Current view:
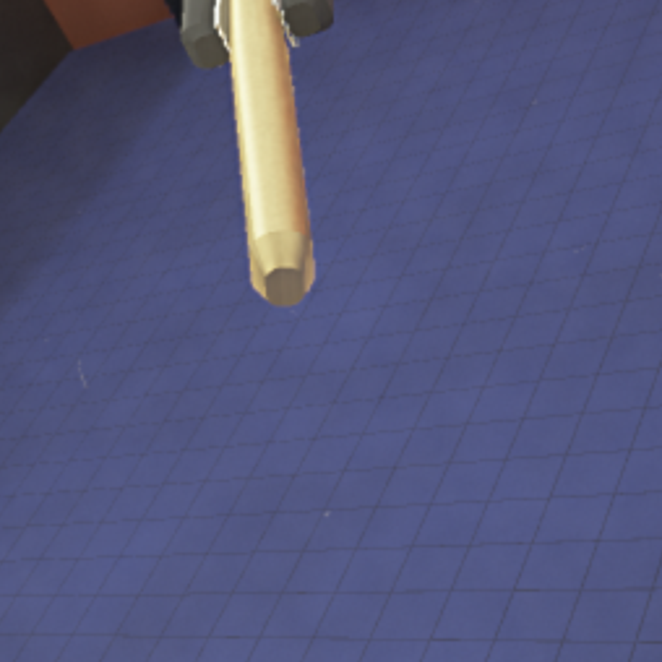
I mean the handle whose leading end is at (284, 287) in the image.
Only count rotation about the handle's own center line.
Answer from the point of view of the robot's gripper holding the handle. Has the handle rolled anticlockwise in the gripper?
yes

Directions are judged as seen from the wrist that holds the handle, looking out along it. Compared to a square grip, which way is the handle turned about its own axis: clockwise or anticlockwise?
anticlockwise

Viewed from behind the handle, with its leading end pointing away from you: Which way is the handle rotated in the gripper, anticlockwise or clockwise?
anticlockwise

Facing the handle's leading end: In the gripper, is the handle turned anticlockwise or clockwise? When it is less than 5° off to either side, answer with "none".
clockwise
